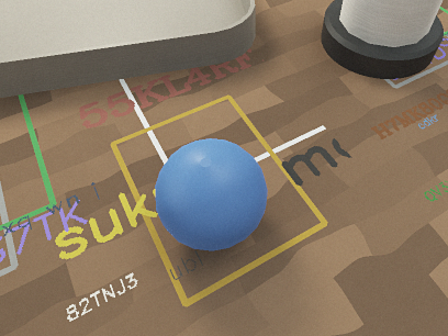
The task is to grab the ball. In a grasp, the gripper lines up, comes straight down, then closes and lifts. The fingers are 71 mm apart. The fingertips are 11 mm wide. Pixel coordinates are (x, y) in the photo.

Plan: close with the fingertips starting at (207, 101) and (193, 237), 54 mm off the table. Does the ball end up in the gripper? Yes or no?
No
